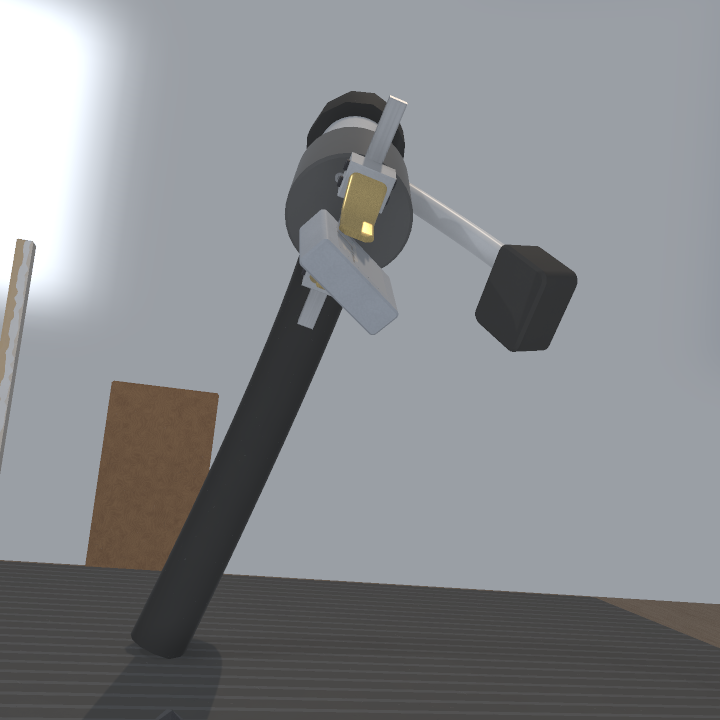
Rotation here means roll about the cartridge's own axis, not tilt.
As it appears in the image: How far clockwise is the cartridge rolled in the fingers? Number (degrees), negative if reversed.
27
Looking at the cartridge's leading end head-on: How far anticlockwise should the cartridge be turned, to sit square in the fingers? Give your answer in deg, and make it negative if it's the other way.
27
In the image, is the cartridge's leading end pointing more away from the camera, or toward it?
Toward
